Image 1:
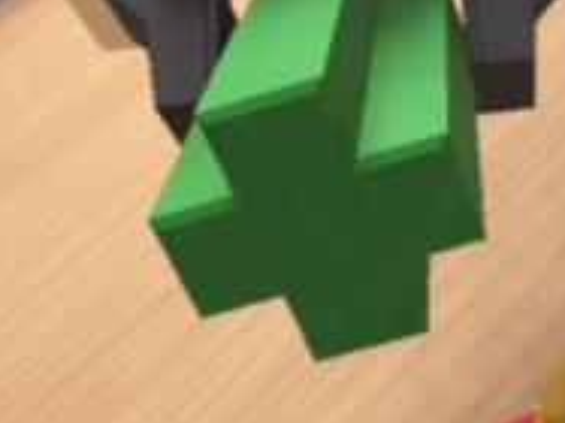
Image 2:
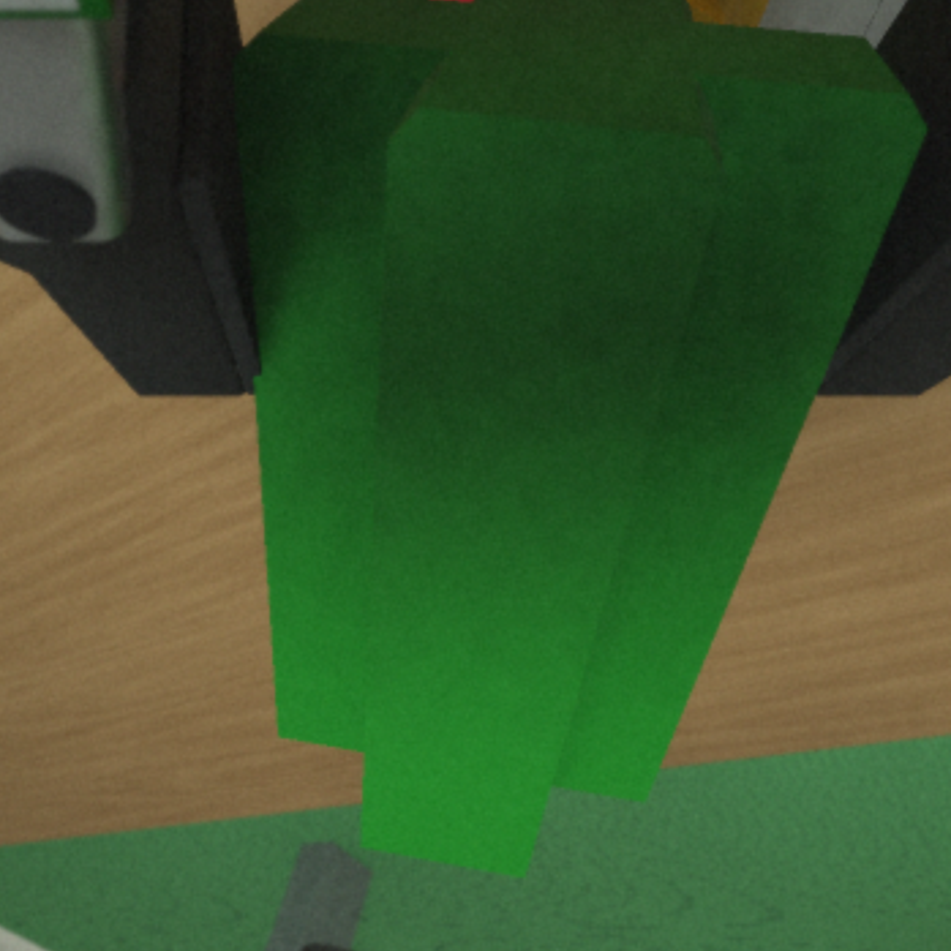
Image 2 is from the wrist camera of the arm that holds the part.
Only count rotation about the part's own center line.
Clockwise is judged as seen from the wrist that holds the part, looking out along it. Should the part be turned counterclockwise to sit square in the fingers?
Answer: Yes
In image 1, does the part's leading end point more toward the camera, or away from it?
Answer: Toward
